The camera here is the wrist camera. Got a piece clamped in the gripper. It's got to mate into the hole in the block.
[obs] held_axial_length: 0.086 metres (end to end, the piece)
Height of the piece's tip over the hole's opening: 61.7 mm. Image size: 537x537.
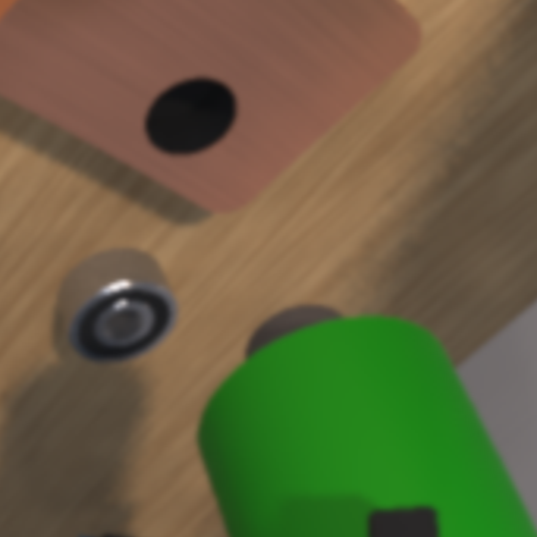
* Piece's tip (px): (295, 341)
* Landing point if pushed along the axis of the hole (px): (170, 105)
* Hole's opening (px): (191, 117)

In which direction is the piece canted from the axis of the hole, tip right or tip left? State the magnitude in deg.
Right, 3°

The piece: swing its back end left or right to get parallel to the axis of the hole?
Right

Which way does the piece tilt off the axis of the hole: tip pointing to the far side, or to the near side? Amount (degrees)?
Far side, 2°
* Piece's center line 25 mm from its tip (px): (354, 477)

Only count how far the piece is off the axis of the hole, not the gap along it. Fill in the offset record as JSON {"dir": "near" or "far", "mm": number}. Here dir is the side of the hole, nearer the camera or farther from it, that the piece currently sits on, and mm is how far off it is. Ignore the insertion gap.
{"dir": "near", "mm": 5}

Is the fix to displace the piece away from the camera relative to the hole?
Yes
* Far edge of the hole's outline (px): (208, 148)
